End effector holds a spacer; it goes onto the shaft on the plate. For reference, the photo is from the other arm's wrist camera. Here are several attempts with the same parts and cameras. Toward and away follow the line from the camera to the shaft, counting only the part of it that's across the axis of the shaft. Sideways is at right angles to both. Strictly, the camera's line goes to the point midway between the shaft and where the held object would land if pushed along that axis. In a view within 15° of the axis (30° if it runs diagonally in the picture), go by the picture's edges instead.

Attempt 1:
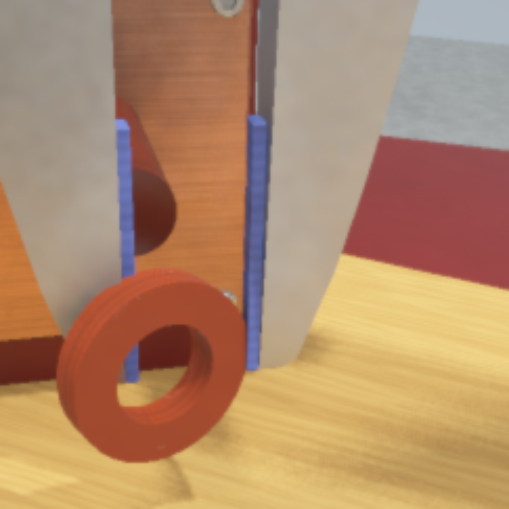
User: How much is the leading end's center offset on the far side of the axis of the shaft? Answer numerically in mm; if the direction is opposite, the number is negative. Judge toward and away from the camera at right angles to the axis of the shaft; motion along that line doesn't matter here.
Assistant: 19.2
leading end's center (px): (146, 358)
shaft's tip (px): (129, 213)

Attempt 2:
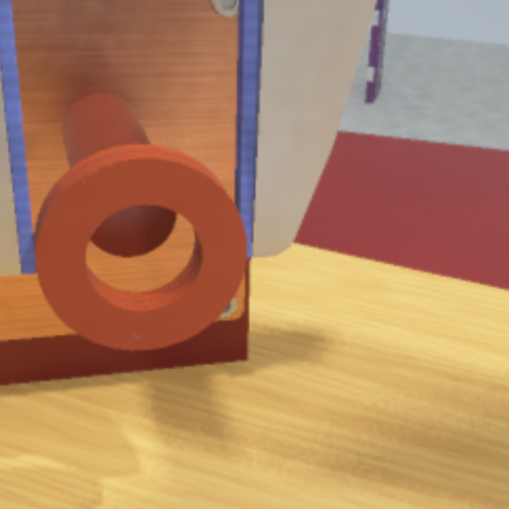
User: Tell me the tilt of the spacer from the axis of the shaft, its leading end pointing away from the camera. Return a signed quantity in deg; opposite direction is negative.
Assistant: 0
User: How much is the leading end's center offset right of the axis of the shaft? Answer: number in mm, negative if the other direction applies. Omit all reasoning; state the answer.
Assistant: 0.0
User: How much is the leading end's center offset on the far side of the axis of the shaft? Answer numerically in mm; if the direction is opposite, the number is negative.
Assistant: 0.0
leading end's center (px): (138, 241)
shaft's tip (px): (129, 213)

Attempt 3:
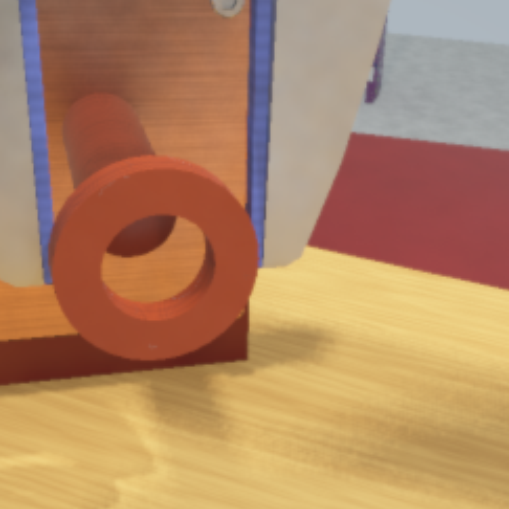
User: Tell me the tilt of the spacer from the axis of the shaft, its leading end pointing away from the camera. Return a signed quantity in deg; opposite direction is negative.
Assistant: 1
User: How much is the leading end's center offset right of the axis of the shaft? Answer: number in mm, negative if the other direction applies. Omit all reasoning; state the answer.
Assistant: 1.3
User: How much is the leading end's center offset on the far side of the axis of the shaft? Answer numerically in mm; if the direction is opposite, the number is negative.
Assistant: 2.5
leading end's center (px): (151, 252)
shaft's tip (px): (129, 213)

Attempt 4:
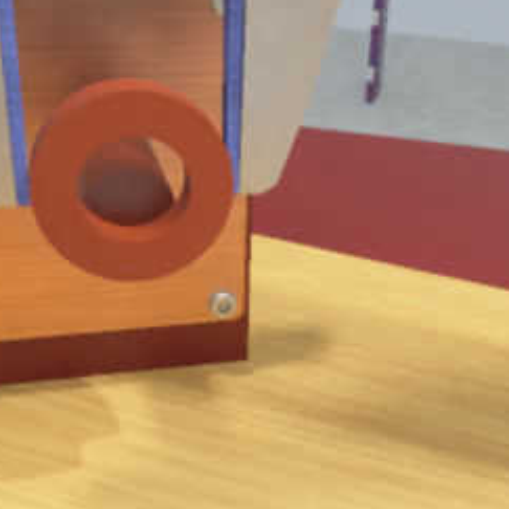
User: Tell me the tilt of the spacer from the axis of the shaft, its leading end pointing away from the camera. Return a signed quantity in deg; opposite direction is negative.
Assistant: 0
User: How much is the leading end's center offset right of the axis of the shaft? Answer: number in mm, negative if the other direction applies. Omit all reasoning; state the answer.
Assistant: 2.2
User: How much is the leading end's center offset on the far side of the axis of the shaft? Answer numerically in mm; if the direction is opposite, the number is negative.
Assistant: -6.4
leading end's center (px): (130, 176)
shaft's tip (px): (129, 213)

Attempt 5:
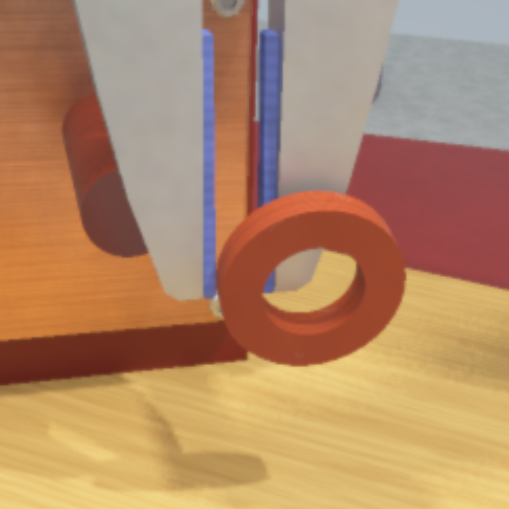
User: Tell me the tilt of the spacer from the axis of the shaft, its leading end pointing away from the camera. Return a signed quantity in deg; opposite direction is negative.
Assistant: -6
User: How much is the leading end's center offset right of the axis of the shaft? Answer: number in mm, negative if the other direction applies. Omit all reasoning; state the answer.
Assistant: 22.6
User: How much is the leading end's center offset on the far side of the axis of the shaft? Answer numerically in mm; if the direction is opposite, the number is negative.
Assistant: 21.0
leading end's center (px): (306, 271)
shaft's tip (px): (129, 213)

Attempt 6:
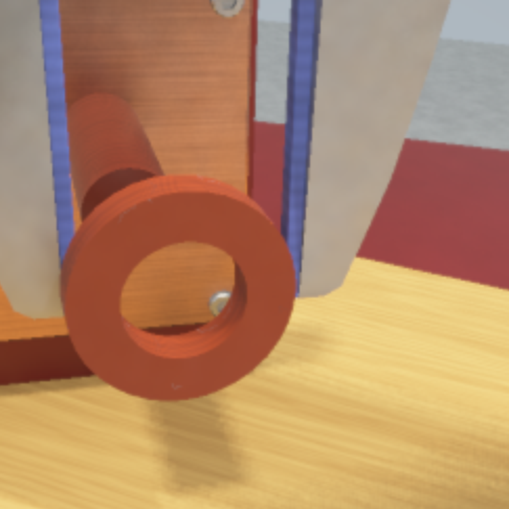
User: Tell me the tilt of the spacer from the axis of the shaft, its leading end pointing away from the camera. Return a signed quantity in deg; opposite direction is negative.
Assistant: -1
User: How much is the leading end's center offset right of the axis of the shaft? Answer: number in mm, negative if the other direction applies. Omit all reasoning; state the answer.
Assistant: 3.0
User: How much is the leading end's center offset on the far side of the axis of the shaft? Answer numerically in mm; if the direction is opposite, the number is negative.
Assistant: -0.9
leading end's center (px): (174, 281)
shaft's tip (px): (129, 213)
